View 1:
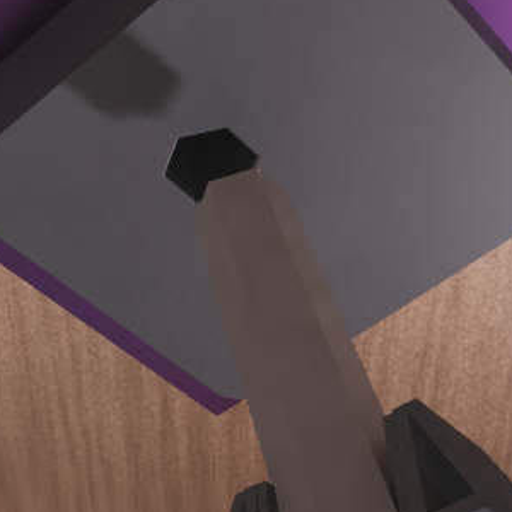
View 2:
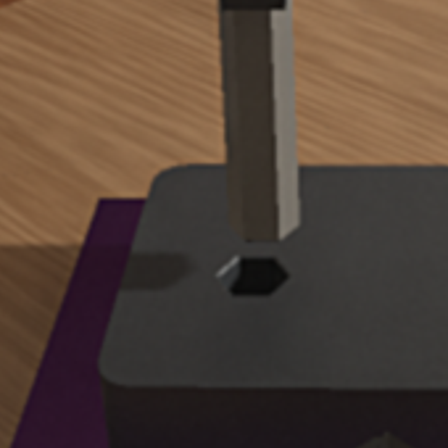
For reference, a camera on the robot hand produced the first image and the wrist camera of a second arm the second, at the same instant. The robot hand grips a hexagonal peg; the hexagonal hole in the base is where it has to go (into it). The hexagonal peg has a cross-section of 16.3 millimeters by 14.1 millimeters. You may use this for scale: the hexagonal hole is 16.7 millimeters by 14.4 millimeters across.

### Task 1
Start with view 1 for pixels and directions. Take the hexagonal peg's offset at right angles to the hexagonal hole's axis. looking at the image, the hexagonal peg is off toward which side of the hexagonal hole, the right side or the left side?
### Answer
the right side
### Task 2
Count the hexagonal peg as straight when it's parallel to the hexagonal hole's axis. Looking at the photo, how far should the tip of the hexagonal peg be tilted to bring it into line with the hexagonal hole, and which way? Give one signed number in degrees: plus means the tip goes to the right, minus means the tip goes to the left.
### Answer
6°
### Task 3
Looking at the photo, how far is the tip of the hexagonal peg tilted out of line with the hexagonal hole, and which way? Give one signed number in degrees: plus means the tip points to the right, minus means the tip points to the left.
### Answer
-6°
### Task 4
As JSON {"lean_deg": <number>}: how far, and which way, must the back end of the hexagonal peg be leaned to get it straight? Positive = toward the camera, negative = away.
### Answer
{"lean_deg": -4}
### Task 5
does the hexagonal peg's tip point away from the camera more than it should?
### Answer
yes
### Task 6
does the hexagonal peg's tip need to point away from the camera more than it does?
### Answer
no
